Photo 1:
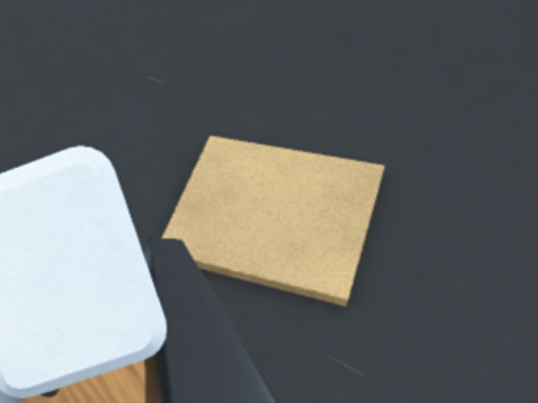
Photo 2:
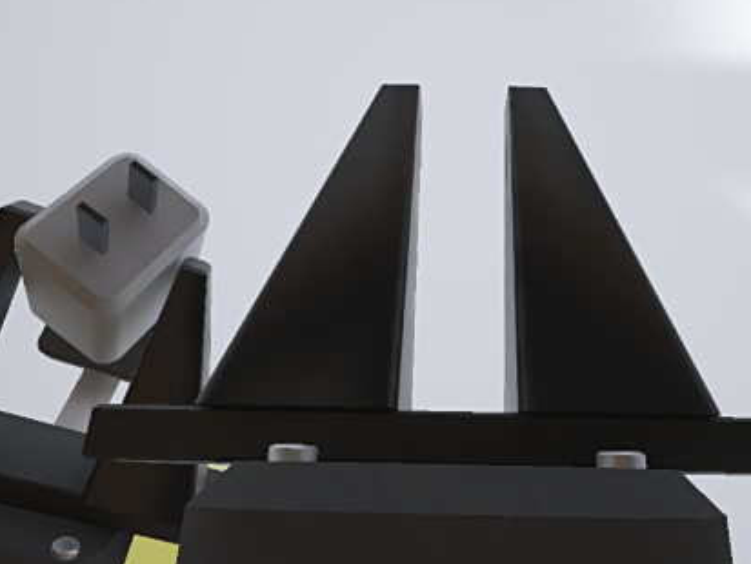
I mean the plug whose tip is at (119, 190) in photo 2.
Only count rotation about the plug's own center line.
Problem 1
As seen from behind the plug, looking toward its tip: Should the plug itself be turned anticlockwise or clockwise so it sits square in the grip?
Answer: Clockwise

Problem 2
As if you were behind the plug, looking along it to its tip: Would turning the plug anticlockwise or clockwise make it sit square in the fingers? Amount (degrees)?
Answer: Clockwise, 21°

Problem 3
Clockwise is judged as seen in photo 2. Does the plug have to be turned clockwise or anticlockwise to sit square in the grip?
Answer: Anticlockwise

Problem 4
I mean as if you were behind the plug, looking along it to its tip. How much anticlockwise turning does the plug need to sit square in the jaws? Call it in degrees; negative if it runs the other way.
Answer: -21
